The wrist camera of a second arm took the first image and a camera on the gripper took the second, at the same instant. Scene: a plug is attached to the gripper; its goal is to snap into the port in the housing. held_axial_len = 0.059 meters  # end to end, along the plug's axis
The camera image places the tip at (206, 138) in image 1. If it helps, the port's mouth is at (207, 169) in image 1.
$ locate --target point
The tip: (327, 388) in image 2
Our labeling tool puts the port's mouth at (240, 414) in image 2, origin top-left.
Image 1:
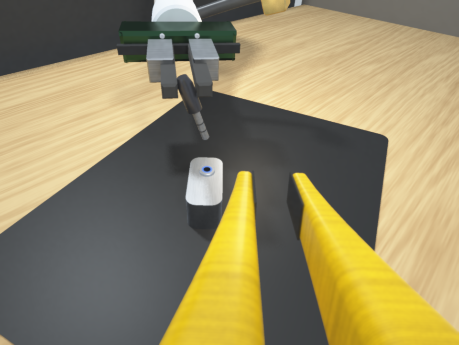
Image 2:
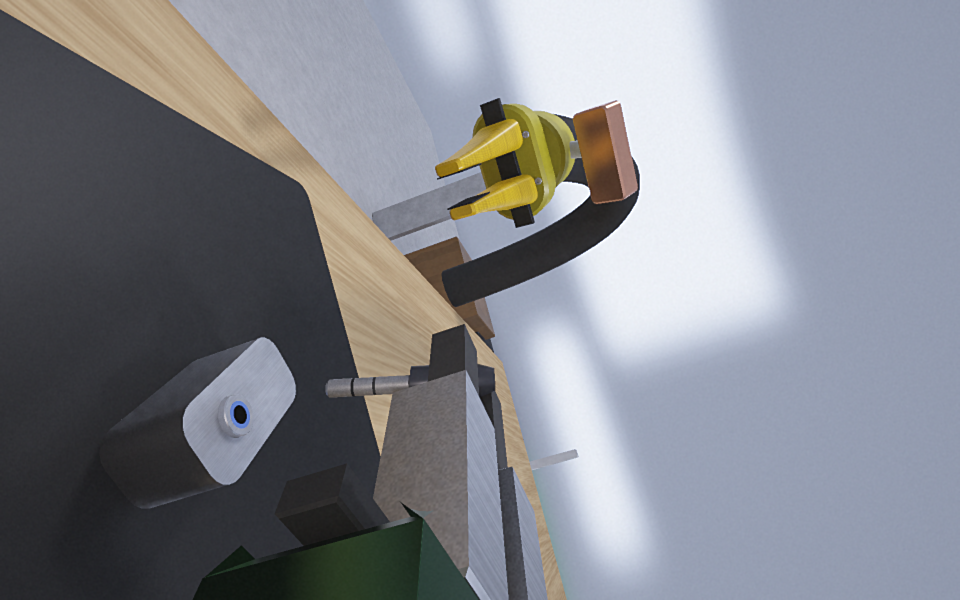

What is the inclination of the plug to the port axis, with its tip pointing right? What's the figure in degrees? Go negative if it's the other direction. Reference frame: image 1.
18

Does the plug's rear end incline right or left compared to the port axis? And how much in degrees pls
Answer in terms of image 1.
18° left

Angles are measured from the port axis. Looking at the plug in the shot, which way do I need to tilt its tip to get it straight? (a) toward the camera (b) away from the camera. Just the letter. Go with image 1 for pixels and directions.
a

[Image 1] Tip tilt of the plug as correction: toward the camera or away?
As correction, the tip should be tilted 2° toward the camera.

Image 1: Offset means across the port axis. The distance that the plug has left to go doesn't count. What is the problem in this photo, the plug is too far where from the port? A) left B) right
A

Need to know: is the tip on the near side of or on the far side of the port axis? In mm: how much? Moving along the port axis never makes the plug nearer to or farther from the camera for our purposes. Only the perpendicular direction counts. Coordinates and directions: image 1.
0.3 mm to the far side
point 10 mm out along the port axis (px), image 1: (206, 161)
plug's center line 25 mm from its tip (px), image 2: (398, 384)
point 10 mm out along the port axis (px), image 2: (264, 406)
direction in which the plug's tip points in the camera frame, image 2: [-1.00, 0.05, -0.01]
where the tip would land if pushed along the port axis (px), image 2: (240, 416)
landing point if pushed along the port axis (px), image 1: (206, 169)
